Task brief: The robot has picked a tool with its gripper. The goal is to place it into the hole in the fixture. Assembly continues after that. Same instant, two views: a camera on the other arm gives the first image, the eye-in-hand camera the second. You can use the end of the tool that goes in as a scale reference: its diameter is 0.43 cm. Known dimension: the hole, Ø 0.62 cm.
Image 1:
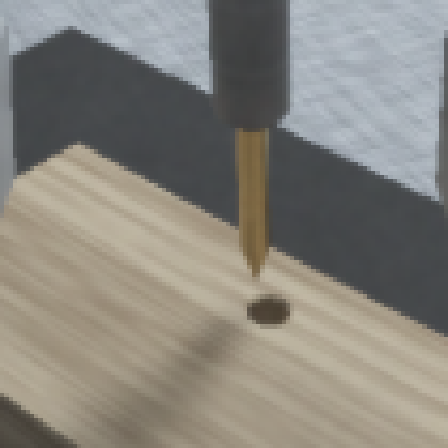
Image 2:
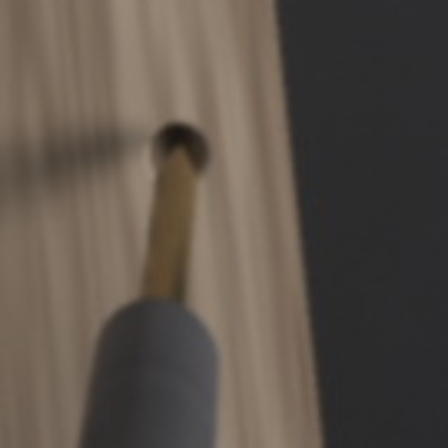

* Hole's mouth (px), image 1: (268, 310)
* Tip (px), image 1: (255, 278)
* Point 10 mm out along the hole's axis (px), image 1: (273, 257)
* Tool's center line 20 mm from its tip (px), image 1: (253, 172)
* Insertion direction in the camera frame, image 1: [-0.05, 0.90, 0.44]
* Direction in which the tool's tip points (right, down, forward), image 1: [0.04, 0.86, 0.50]
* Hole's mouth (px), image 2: (177, 155)
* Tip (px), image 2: (180, 147)
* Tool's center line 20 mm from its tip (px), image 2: (166, 272)
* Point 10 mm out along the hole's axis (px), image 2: (182, 213)
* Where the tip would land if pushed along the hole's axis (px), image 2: (178, 125)
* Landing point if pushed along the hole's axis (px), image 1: (253, 299)

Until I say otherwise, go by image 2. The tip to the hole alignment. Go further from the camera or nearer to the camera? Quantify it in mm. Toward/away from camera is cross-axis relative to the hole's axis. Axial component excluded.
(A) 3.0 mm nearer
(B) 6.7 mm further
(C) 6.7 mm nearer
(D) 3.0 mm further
D

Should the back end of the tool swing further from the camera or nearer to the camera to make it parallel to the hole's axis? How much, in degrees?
Further, 1°

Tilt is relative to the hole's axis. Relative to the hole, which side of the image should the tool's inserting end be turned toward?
Left

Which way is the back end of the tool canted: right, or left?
It's canted left.

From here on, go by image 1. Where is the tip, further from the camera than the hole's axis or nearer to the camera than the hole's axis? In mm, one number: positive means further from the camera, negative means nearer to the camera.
2.0

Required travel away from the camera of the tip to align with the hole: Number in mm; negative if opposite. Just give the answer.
-2.0

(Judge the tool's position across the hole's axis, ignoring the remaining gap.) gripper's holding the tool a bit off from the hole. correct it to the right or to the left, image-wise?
to the right

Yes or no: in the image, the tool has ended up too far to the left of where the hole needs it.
Yes
